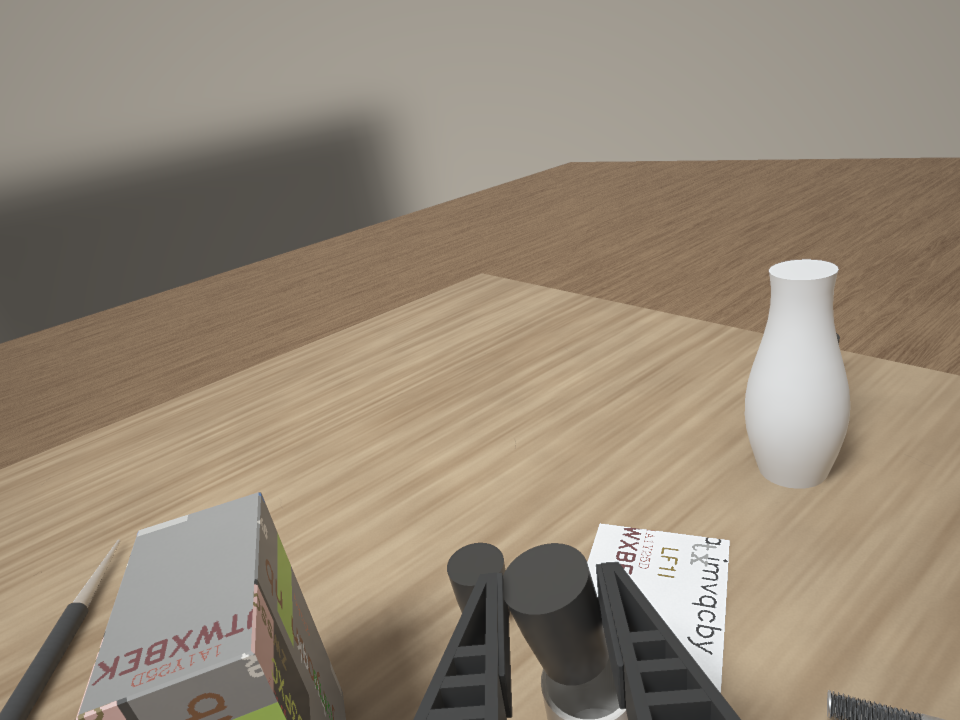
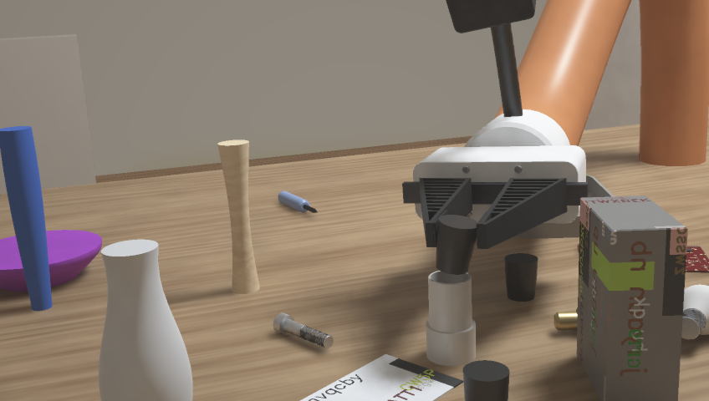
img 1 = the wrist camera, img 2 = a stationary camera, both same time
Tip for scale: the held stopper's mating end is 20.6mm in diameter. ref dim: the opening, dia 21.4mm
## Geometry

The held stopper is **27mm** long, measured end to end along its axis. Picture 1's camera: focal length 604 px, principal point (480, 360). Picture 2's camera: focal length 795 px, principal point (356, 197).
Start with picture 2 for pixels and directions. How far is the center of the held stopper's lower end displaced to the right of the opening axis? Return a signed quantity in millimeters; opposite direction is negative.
1.2
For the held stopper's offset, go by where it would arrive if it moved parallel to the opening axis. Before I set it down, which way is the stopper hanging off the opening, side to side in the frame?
Right
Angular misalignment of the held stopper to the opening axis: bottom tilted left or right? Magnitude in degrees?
Left, 9 degrees
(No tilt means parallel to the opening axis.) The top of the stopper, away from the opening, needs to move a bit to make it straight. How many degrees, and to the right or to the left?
9° to the left
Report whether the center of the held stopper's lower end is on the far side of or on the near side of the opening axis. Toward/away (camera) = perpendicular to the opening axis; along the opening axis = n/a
Near side
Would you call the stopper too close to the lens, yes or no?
Yes
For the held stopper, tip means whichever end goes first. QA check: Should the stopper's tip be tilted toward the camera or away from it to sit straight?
The tip should be tilted 3° toward the camera.
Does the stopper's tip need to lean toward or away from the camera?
It needs to lean toward the camera.
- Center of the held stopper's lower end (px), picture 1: (575, 653)
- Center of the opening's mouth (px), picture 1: (587, 679)
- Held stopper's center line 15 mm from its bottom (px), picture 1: (558, 612)
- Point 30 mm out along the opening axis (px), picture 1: (574, 593)
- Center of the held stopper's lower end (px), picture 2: (451, 267)
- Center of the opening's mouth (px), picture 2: (449, 276)
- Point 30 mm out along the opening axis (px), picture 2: (448, 224)
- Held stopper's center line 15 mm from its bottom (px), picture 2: (455, 242)
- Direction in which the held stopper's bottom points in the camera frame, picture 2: [-0.10, 0.94, 0.31]
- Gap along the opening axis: 6.3 mm
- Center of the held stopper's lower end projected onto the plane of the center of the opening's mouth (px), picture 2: (452, 278)
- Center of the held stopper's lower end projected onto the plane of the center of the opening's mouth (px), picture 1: (577, 669)
